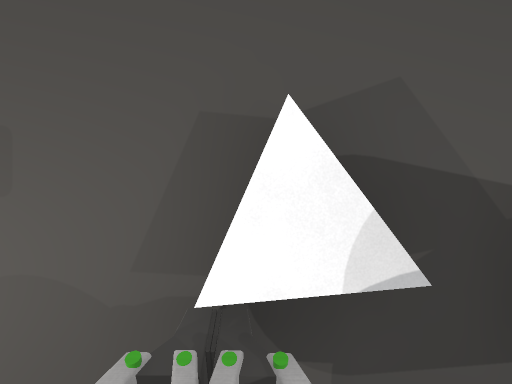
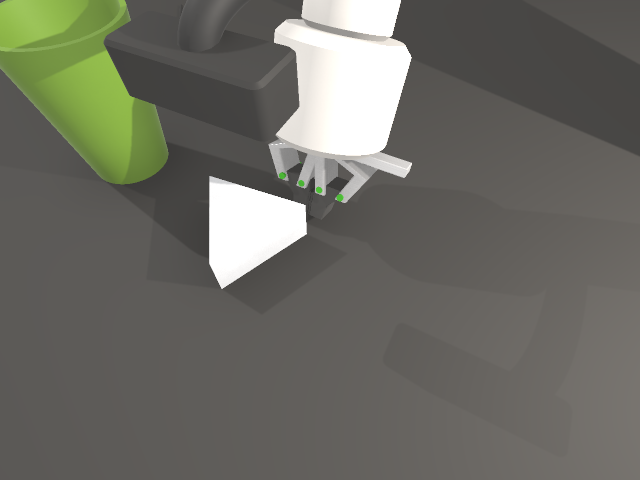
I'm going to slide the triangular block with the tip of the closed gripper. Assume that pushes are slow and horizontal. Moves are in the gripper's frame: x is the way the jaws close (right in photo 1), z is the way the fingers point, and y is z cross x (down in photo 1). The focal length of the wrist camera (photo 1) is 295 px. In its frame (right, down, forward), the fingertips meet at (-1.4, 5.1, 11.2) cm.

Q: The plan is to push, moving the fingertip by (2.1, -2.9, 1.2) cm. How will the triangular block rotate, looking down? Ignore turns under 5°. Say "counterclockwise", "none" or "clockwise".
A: clockwise
